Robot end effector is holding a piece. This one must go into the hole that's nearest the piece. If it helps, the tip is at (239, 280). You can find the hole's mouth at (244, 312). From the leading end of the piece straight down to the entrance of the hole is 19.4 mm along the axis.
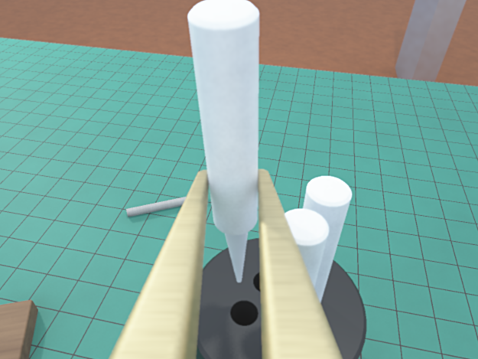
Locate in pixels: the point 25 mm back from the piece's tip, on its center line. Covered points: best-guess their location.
(237, 245)
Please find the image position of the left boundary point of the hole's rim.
(230, 312)
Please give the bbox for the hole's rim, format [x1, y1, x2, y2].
[230, 300, 258, 326]
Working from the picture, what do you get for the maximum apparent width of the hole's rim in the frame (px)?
28
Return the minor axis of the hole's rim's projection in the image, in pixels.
26
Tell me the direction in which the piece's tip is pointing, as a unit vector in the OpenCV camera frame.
[0.03, 0.70, 0.72]
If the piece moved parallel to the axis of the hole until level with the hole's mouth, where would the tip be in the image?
(238, 305)
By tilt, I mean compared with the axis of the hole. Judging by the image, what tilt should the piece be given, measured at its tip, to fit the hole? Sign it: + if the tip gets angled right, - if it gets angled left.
-2.5°
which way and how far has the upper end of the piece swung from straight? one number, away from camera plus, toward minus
-4.5°
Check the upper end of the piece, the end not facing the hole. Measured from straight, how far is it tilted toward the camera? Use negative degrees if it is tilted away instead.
4.5°
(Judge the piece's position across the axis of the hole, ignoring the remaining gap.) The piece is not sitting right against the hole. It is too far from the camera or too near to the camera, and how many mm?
Too far from the camera, by 3 mm.
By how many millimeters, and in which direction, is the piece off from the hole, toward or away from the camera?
3 mm away from the camera
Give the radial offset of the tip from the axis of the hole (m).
0.004
